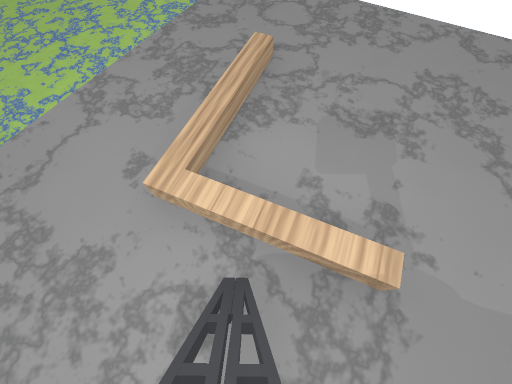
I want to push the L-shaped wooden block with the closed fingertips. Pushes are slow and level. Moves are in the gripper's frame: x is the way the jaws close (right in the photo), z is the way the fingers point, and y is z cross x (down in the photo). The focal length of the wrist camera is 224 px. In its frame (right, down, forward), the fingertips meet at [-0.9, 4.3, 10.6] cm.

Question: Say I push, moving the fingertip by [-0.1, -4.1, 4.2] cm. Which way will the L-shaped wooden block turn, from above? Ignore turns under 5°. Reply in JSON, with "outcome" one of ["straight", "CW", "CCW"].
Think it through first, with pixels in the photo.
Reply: The push goes from [236, 281] to [239, 174].
In the photo, it goes mostly up.
The center of mass is at [242, 148].
The push's line passes through the center of mass.
Pushing up, through the center of mass, slides it with almost no turn.
Answer: {"outcome": "straight"}
